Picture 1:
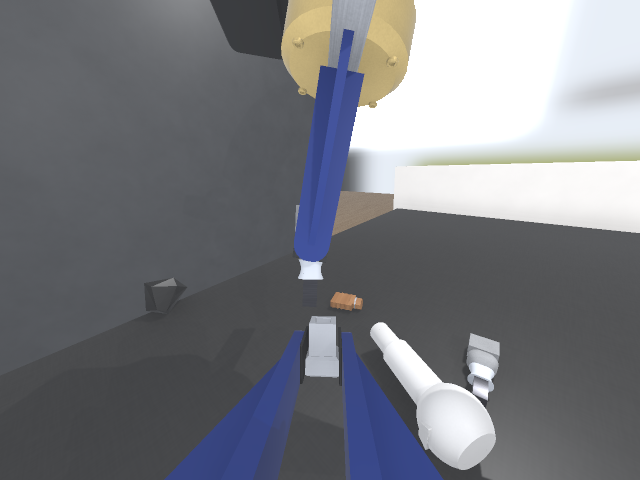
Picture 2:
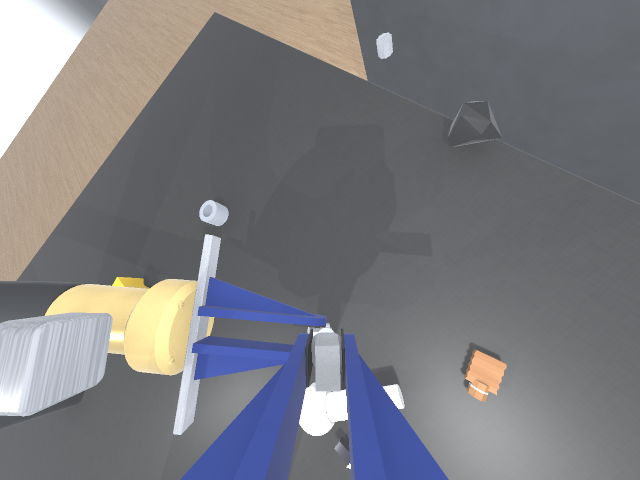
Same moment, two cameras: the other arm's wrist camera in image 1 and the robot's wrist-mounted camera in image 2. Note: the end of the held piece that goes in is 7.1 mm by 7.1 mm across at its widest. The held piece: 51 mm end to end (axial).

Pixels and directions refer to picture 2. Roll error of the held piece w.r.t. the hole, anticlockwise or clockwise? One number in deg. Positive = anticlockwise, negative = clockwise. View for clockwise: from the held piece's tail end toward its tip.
5
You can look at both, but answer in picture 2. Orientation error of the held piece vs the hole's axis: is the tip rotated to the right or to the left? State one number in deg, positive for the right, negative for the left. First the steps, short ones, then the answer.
Tip at (326, 333)
50 mm back along its center line: (327, 367)
If it were straight, that would be at (330, 363)
The difference has a component of 3.2 px to the left
At about 2.48 px/mm, that's 3.2 / 2.48 = 1.3 mm
Its tail end leans asin(1.3 / 50) = 1° that way, so its tip points to the right
Final answer: 1
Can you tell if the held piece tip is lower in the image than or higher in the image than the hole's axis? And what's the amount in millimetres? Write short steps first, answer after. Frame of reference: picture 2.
Tip at (326, 333), hole at (318, 342)
Gap along the axis ≈ 6.2 mm
Pushed straight in, it lands at (325, 331)
Its miss has a component of 11.4 px toward the top of the picture
Scale that way ≈ 1.64 px/mm
Offset = 11.4 / 1.64 = 7.0 mm
Final answer: 7.0 mm higher
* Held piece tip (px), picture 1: (309, 305)
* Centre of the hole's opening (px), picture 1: (323, 319)
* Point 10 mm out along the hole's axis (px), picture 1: (323, 299)
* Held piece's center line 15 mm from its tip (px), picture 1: (310, 276)
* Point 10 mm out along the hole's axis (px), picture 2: (318, 347)
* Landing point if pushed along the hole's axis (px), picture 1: (309, 317)
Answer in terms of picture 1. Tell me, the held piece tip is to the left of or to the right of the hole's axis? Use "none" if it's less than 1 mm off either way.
Left
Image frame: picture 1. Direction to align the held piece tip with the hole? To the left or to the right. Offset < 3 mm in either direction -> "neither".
Right
